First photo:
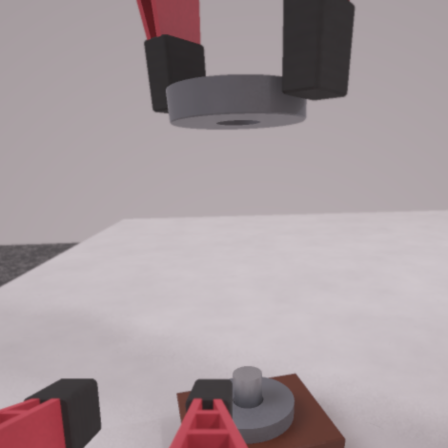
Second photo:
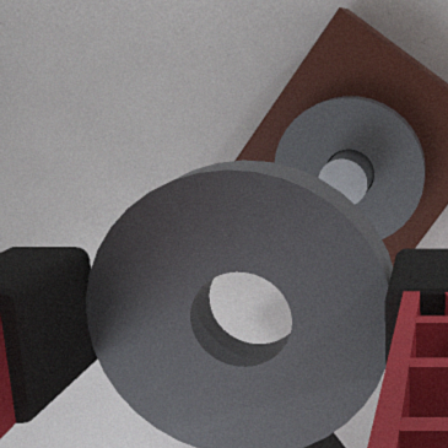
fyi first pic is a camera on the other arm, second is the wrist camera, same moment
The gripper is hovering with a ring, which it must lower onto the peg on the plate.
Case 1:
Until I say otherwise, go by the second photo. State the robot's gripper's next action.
It's lined up and straight, so guide it straight on.
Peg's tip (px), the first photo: (247, 373)
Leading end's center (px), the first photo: (238, 122)
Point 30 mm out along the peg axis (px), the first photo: (244, 303)
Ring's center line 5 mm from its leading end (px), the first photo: (237, 101)
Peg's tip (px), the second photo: (342, 183)
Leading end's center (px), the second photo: (256, 300)
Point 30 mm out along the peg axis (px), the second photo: (322, 210)
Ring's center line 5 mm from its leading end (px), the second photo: (246, 313)
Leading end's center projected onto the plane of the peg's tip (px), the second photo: (342, 183)
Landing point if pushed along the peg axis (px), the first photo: (247, 373)
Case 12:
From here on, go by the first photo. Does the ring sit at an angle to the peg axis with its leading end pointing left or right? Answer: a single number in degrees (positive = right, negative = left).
1
